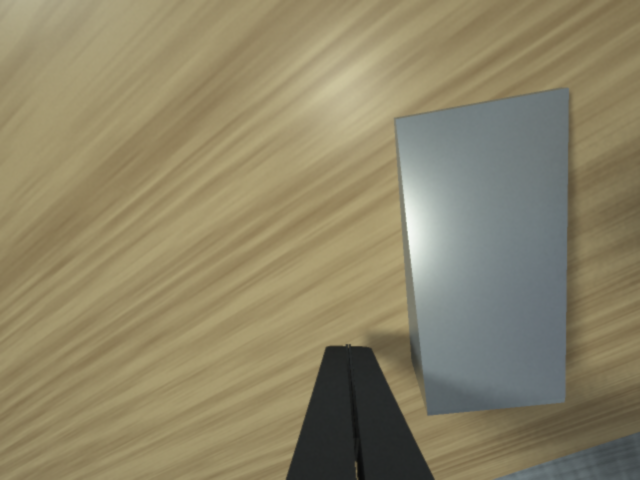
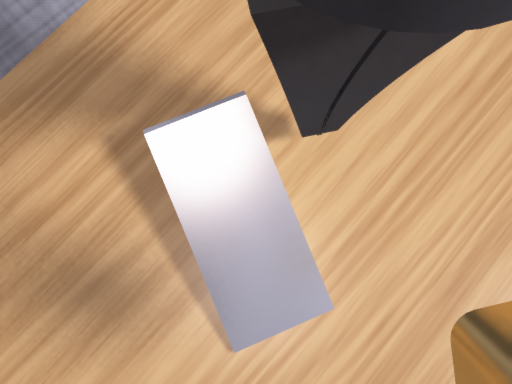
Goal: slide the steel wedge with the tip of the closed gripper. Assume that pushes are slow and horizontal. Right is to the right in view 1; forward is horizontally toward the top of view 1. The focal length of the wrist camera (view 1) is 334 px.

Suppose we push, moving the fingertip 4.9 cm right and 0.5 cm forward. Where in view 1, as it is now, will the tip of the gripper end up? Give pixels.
(491, 346)

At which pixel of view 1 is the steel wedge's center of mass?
(479, 297)

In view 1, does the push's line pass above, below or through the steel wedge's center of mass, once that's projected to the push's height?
Below it

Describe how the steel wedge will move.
It slides, and turns counterclockwise by about 30° (seen from above).
